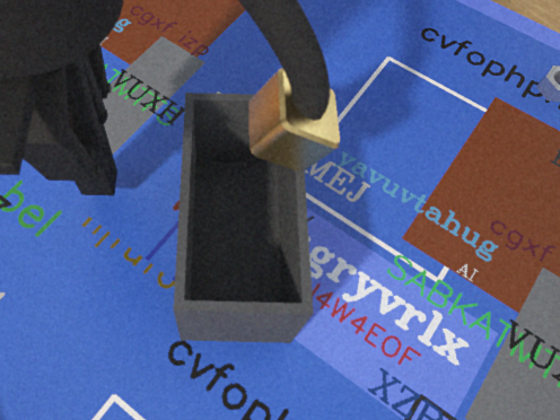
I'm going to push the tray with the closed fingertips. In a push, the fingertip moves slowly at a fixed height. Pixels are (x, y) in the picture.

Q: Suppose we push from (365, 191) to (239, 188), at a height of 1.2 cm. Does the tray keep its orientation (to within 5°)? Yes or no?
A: No
